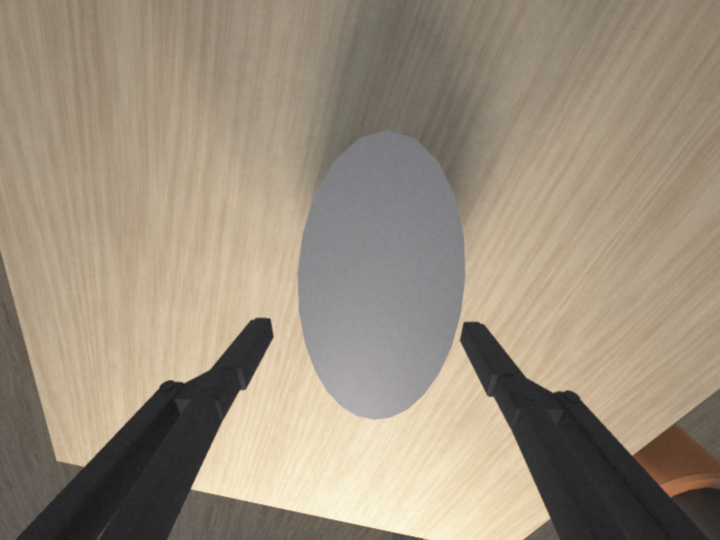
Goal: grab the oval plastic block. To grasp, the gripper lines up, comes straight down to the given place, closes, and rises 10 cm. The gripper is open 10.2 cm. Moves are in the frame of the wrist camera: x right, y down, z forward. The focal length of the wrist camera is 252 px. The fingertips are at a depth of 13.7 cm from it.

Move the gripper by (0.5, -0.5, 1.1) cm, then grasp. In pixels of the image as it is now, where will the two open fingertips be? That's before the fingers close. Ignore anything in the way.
(287, 315) and (461, 318)

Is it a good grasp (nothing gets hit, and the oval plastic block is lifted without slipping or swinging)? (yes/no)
yes

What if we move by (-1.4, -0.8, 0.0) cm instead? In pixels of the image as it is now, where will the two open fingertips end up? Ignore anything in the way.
(246, 313) and (434, 316)

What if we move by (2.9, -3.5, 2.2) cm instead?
(331, 264) and (493, 266)
